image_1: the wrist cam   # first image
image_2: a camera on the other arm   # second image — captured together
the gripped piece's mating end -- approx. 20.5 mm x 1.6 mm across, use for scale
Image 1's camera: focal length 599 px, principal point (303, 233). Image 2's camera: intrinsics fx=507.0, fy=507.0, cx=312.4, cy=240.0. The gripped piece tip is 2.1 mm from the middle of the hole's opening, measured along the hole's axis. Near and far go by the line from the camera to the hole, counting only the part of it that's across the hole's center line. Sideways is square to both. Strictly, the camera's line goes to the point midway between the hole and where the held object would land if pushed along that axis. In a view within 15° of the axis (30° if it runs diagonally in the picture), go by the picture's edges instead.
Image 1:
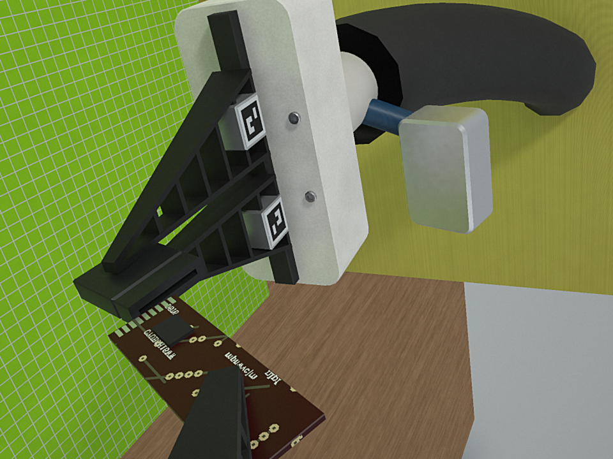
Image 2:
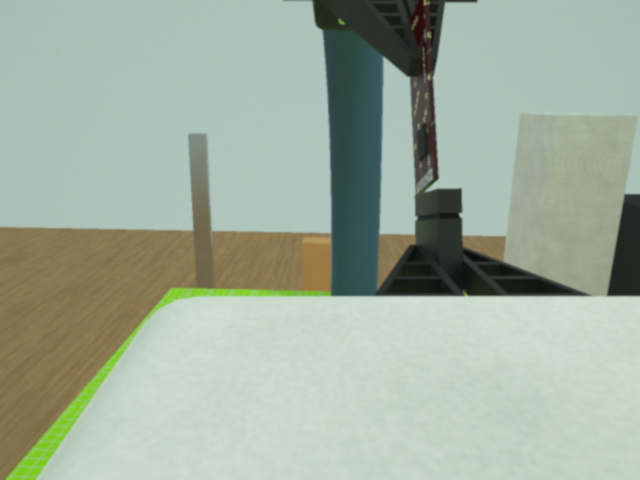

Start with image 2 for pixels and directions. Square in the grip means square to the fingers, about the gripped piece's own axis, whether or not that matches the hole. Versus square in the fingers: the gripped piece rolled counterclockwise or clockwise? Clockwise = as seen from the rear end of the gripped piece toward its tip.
counterclockwise
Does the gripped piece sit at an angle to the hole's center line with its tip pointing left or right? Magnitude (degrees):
right, 2°
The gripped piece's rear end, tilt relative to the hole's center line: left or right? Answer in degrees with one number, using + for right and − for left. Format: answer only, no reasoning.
-2
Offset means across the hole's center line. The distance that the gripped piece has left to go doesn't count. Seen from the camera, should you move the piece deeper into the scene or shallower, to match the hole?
Shallower
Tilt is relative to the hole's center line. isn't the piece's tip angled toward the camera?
yes
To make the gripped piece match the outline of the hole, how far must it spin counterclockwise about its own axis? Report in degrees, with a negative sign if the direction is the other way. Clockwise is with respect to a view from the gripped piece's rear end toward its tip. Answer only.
-1
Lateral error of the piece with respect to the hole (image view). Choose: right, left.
Left
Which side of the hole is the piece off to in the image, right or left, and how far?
Left, 3.0 mm
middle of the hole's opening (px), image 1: (169, 291)
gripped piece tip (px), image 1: (142, 316)
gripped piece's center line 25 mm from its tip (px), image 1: (185, 355)
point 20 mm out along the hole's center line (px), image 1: (215, 311)
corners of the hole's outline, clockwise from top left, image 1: (138, 310), (195, 268), (197, 273), (141, 315)
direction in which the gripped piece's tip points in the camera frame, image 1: [-0.60, -0.28, 0.75]
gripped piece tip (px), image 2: (426, 188)
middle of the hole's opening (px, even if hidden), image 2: (436, 192)
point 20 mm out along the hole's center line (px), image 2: (435, 127)
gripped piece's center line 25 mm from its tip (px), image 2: (422, 117)
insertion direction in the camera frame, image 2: [0.02, 1.00, 0.01]
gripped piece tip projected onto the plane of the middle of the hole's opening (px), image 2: (426, 194)
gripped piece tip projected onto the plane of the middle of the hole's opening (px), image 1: (138, 313)
